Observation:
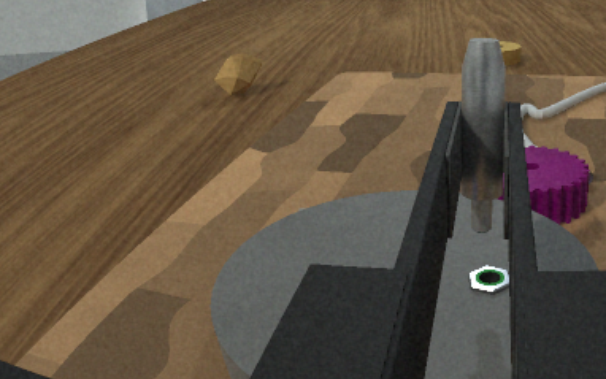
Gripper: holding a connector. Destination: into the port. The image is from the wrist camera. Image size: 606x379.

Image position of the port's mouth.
(489, 277)

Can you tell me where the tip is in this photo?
(481, 230)

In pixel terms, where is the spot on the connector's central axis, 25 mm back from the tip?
(482, 141)

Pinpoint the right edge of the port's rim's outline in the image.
(500, 277)

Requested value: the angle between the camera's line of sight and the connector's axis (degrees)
63

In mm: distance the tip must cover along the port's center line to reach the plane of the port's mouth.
14 mm

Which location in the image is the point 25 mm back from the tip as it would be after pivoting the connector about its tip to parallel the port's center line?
(481, 142)

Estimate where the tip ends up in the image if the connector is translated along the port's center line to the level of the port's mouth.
(482, 274)

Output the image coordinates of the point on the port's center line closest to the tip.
(489, 232)

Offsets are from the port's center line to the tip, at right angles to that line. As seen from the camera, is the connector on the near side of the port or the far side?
far

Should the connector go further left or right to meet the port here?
right

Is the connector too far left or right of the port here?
left

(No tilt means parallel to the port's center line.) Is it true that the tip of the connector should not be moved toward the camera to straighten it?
Yes

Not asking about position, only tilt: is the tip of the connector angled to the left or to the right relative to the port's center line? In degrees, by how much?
1 deg left
